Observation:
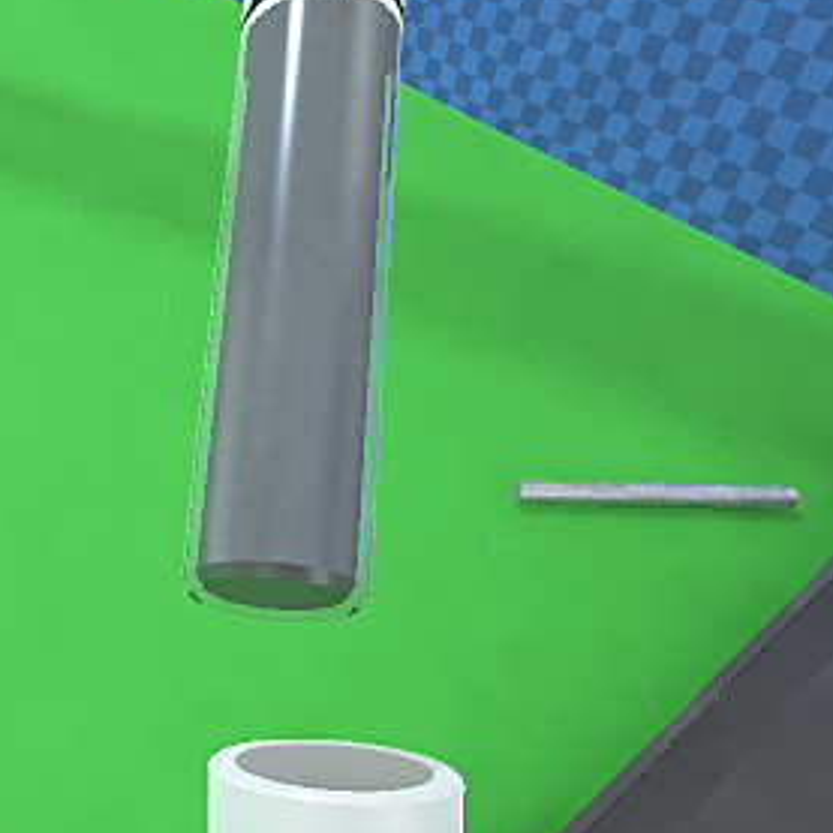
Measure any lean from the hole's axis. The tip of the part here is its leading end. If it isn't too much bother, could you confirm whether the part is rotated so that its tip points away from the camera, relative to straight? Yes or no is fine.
No

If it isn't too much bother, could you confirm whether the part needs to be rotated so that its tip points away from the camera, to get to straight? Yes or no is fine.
Yes

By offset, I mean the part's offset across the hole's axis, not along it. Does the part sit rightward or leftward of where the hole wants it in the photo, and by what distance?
Leftward, 4.6 mm

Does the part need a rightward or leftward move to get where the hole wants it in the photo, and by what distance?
Rightward, 4.6 mm

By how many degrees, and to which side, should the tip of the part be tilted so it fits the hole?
4° to the right

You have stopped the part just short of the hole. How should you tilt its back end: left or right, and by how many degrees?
Left, 4°

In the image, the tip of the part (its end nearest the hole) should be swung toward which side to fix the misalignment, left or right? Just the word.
right
